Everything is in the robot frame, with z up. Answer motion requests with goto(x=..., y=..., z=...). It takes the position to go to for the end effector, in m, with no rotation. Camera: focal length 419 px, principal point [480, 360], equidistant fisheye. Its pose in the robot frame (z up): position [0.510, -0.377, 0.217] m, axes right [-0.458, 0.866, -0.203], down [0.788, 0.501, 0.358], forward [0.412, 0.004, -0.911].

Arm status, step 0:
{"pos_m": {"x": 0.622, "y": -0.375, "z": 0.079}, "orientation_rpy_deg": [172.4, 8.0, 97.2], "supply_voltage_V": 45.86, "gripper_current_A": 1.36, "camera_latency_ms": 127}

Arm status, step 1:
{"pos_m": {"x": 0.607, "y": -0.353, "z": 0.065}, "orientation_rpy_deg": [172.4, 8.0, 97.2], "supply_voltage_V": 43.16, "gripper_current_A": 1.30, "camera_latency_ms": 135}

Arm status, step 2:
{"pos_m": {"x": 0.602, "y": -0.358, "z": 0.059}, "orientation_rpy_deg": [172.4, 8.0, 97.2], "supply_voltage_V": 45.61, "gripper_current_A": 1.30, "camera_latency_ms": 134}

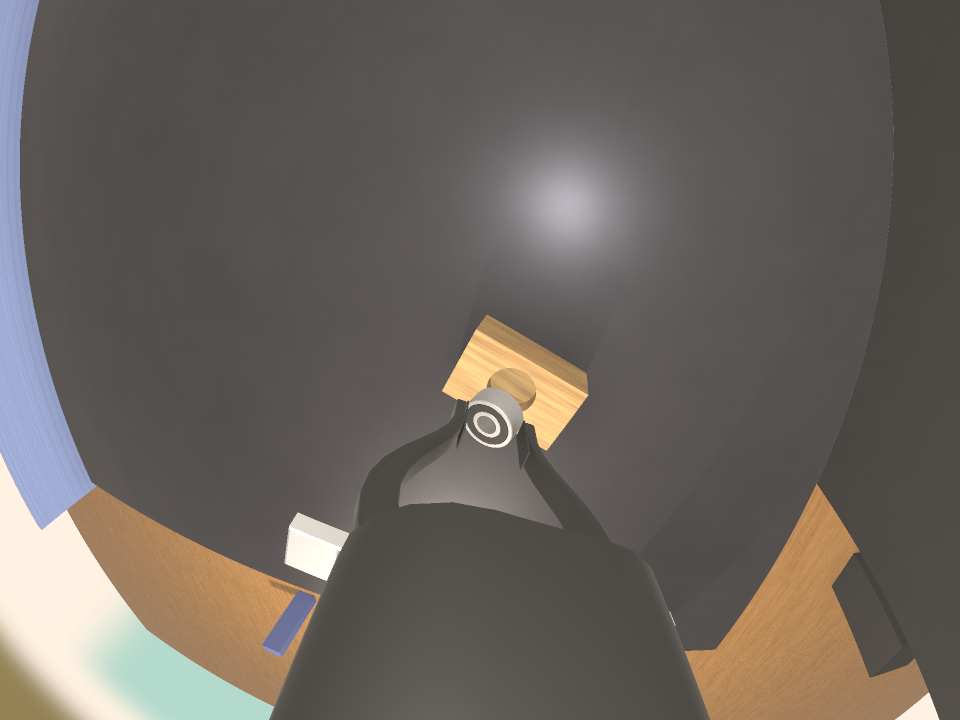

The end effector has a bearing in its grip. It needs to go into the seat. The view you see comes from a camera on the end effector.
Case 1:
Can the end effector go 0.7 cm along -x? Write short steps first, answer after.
Now at {"x": 0.602, "y": -0.358, "z": 0.059}
Move by {"x": -0.007, "y": 0.000, "z": 0.000}
x: 0.602 - 0.007 = 0.595
y: -0.358 + 0.000 = -0.358
z: 0.059 + 0.000 = 0.059
Final answer: goto(x=0.595, y=-0.358, z=0.059)
